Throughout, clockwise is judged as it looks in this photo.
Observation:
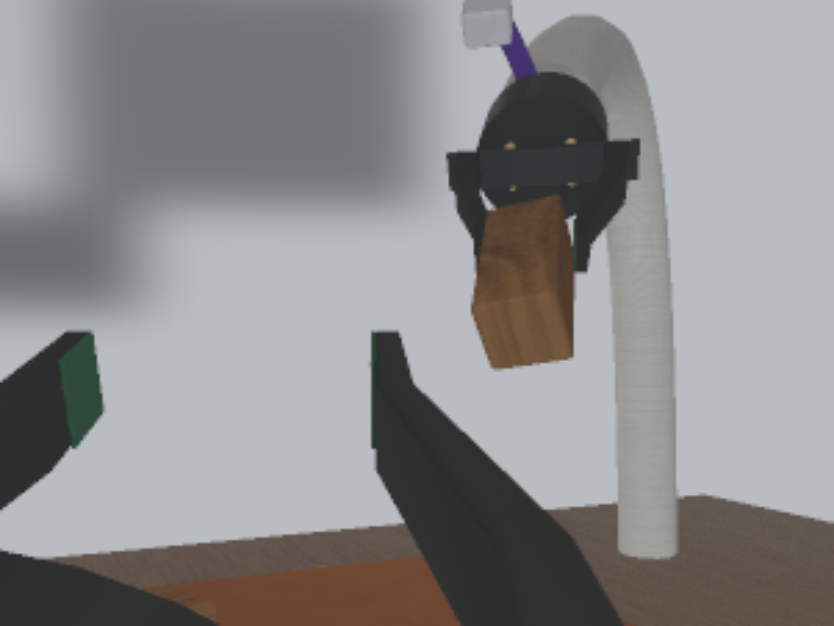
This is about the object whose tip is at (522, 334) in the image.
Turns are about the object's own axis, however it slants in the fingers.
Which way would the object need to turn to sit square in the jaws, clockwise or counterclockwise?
Clockwise

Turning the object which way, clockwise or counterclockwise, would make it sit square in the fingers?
Clockwise
